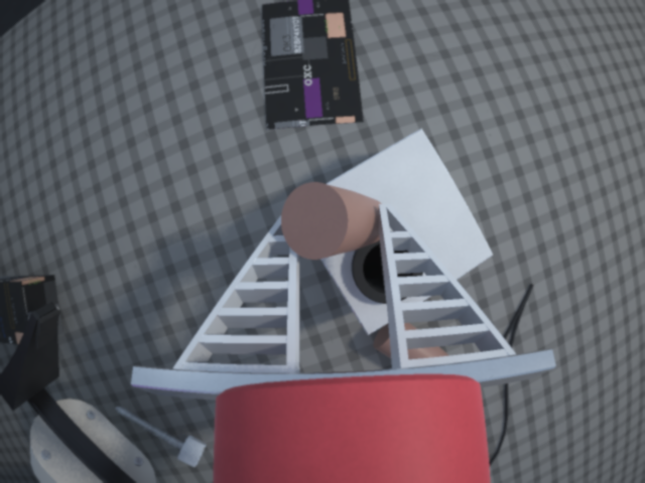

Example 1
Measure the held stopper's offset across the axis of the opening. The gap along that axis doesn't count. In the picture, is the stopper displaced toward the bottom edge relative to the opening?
No
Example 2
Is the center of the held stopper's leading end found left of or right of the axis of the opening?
Left
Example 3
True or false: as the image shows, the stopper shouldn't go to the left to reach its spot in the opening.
True
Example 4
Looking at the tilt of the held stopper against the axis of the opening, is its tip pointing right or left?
Right
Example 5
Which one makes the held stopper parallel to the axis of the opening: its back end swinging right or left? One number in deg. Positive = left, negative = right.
-29
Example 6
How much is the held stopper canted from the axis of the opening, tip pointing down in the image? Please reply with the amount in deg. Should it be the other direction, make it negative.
-1
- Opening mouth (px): [388, 268]
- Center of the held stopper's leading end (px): [367, 220]
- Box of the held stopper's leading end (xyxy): [346, 197, 388, 243]
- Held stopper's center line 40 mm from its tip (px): [314, 220]
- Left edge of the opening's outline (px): [362, 268]
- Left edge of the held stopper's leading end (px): [346, 220]
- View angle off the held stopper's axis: 22°
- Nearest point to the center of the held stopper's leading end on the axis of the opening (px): [390, 269]
